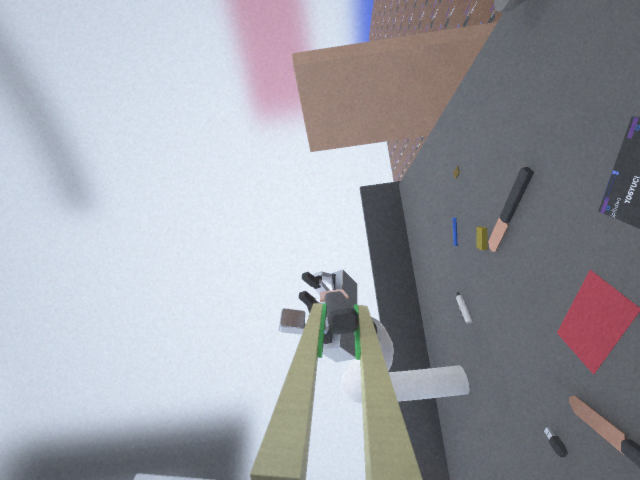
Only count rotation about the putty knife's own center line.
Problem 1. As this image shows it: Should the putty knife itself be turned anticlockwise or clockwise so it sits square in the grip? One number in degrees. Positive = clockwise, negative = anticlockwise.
9
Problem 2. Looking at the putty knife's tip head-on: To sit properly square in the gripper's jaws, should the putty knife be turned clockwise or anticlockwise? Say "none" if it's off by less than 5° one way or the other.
Anticlockwise
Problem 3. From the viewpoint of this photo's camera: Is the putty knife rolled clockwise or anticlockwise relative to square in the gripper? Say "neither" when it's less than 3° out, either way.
Anticlockwise
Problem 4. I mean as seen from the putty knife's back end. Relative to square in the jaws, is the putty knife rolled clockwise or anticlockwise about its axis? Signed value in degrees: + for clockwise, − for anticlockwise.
-9
